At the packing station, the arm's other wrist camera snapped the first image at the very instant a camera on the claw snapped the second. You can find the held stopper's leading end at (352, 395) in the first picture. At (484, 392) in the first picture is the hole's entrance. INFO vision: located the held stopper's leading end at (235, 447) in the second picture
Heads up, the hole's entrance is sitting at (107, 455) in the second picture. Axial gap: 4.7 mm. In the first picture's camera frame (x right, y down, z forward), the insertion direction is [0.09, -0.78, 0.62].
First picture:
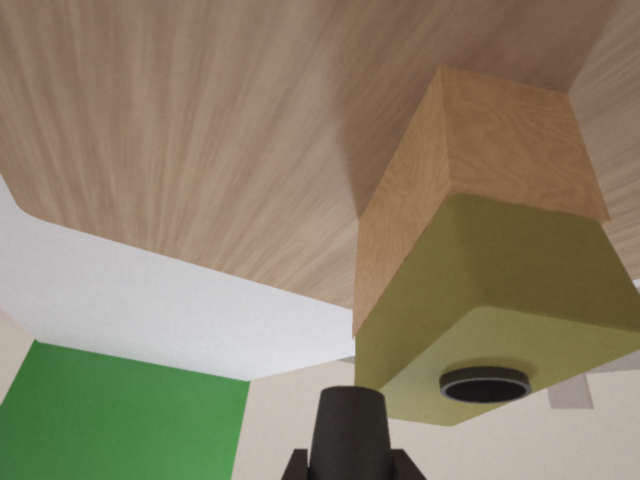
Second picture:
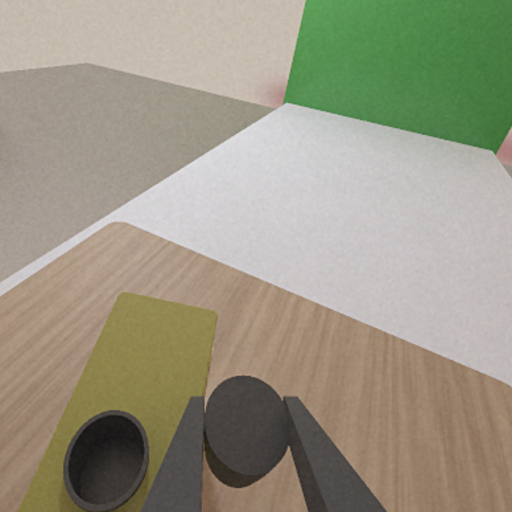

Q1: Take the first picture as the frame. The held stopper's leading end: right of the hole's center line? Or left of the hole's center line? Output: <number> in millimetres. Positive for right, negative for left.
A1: -43.6
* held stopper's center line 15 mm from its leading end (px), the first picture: (350, 445)
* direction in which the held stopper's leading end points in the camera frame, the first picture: [0.09, -0.78, 0.62]
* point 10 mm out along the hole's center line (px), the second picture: (104, 446)
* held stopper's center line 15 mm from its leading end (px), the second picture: (242, 432)
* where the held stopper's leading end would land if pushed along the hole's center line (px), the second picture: (234, 451)
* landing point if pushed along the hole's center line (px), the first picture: (352, 381)
